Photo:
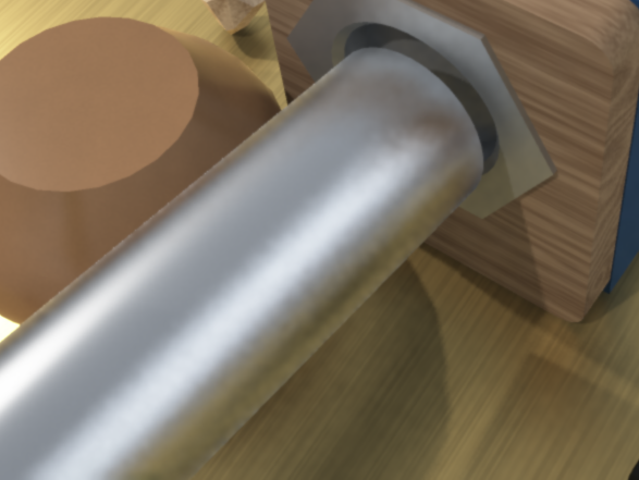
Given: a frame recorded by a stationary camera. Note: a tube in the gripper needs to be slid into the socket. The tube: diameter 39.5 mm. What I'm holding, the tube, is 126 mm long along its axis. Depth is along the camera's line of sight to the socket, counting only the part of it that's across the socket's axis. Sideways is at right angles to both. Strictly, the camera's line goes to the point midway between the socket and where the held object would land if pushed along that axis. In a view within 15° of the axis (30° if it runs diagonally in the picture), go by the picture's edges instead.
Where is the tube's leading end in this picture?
(407, 126)
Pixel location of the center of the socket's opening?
(413, 103)
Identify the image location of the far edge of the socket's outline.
(384, 136)
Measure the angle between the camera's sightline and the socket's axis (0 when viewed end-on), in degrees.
60°
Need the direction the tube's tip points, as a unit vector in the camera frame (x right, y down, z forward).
[0.59, -0.57, 0.57]
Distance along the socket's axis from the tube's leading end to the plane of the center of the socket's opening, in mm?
5.9 mm
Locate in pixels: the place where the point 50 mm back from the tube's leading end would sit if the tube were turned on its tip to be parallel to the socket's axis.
(258, 296)
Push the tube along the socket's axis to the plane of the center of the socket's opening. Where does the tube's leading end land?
(423, 108)
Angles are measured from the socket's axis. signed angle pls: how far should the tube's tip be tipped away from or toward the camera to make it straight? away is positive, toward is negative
-6°
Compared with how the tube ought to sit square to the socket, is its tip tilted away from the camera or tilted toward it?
Away from the camera
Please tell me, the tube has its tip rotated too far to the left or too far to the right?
Too far to the right.
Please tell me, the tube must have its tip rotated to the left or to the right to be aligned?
To the left.
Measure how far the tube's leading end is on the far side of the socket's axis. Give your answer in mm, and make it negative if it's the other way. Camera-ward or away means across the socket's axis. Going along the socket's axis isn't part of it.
-1.3
